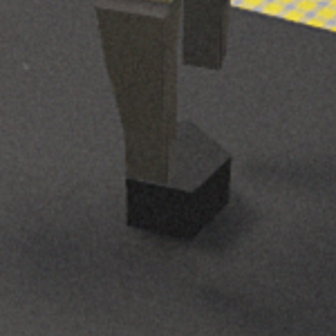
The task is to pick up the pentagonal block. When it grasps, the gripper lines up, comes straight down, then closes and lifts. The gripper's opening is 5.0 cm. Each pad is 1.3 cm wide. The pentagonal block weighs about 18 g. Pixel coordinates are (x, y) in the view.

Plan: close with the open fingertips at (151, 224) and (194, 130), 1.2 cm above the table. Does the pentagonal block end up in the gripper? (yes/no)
yes
